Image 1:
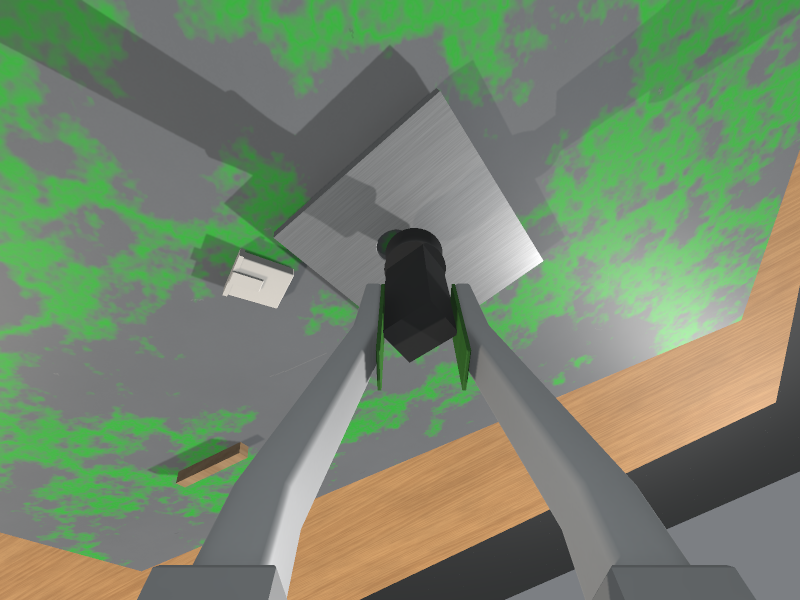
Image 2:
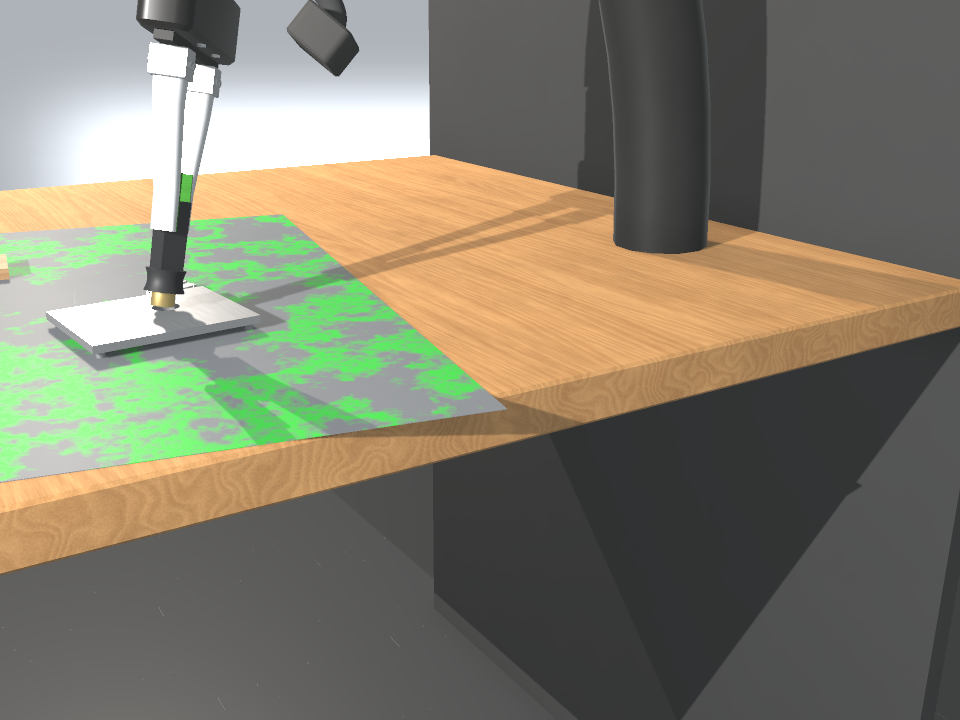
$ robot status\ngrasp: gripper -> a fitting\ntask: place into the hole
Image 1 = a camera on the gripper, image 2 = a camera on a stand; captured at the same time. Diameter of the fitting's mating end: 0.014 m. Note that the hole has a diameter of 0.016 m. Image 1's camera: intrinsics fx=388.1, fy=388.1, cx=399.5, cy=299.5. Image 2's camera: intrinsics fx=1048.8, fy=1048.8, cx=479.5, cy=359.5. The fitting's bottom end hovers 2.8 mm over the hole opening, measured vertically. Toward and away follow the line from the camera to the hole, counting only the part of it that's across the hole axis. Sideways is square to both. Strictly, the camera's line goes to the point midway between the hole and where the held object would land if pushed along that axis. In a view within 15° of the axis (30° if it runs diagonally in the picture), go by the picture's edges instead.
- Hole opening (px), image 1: [394, 246]
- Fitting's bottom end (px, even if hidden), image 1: [413, 246]
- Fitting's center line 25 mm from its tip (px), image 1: [415, 272]
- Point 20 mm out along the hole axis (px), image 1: [404, 271]
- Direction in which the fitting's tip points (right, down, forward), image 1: [0.00, -0.52, 0.85]
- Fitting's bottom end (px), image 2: [162, 306]
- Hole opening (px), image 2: [165, 306]
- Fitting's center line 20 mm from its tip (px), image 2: [165, 273]
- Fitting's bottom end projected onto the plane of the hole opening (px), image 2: [162, 310]
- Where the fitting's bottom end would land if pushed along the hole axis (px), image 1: [411, 243]
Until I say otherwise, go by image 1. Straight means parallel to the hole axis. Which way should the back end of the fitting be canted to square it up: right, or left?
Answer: It should be canted right.
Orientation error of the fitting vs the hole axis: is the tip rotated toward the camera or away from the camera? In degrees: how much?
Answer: 12° away
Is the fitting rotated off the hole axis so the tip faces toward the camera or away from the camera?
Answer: Away
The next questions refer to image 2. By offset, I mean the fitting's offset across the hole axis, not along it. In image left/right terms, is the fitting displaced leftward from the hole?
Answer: Yes
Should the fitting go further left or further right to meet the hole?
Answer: right
